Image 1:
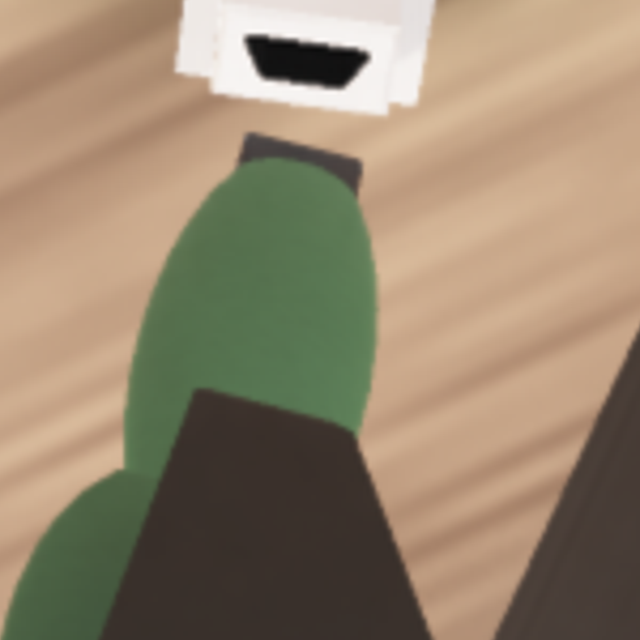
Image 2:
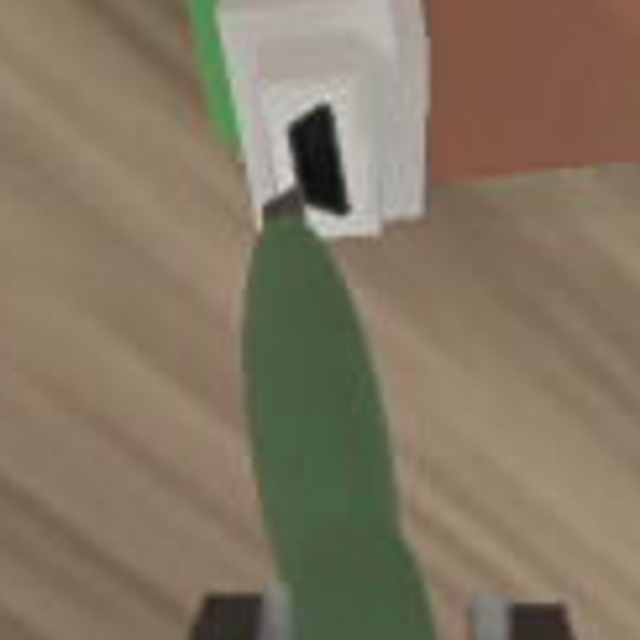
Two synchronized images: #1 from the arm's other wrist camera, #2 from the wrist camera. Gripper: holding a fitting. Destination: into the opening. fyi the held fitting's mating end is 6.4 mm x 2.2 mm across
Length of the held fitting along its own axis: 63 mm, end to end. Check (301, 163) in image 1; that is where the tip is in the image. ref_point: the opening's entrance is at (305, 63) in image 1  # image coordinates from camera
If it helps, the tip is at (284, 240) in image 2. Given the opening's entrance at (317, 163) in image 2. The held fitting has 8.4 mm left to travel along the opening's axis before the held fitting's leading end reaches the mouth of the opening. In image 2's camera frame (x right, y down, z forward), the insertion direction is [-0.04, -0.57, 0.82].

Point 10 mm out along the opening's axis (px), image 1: (300, 154)
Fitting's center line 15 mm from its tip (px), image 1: (274, 278)
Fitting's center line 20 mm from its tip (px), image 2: (312, 403)
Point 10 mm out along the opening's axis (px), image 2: (308, 249)
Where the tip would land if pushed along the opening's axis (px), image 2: (292, 168)
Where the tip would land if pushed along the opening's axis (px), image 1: (304, 86)

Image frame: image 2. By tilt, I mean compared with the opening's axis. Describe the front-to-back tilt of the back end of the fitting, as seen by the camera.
Leaning toward the camera

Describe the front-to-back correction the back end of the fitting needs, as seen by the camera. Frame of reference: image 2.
Leaning away from the camera

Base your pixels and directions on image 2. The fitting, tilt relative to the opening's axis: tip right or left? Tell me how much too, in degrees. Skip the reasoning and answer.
6° left

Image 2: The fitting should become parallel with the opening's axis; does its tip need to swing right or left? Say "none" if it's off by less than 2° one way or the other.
Right

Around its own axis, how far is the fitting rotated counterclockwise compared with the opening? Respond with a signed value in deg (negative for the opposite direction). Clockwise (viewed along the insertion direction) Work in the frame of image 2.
-5
